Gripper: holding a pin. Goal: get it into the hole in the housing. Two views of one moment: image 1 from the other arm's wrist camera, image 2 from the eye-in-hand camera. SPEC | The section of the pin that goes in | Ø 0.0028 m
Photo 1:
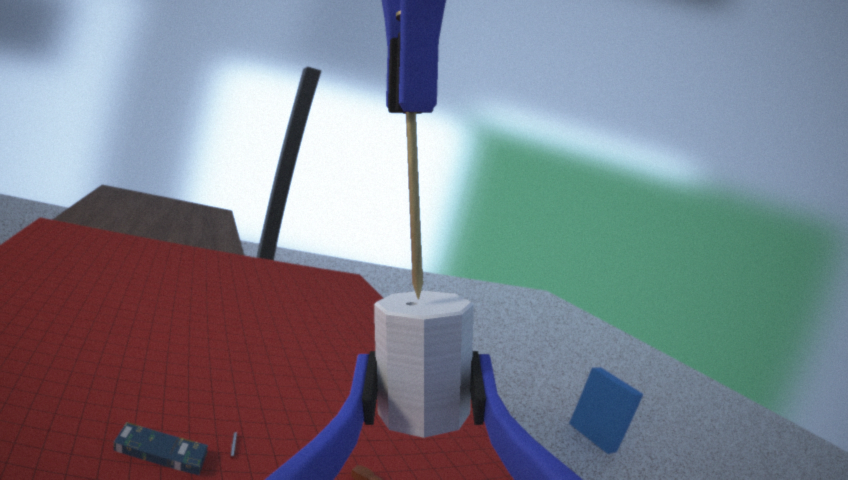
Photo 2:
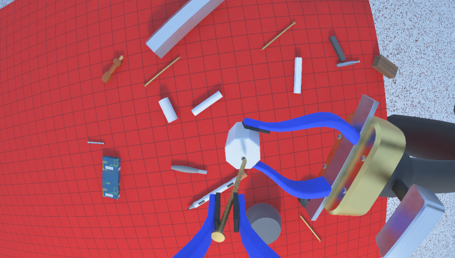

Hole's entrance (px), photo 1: (411, 303)
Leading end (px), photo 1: (418, 299)
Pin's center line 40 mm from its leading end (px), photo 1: (411, 140)
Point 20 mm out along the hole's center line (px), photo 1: (411, 225)
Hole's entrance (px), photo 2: (243, 158)
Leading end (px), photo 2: (245, 158)
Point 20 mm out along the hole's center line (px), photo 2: (242, 173)
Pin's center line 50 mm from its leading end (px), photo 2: (230, 202)
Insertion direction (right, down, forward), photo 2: [0.09, -0.36, 0.93]
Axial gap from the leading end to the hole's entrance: 1.5 mm
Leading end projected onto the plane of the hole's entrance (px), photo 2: (245, 157)
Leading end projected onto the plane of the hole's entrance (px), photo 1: (418, 304)
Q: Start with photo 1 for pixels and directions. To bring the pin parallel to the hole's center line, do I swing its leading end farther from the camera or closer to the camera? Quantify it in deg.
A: Farther, 7°
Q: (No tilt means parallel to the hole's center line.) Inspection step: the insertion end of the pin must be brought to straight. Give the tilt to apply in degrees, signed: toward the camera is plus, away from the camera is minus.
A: -7°
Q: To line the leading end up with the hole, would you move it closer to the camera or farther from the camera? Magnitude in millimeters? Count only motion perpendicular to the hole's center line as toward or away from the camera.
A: Farther, 1.1 mm
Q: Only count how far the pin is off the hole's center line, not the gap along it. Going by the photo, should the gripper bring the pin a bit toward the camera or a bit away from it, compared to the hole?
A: A bit away from the camera, 1.1 mm.
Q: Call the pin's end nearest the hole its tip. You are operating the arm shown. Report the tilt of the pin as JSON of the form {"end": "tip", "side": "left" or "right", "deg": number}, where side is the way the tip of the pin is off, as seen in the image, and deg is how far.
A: {"end": "tip", "side": "right", "deg": 2}
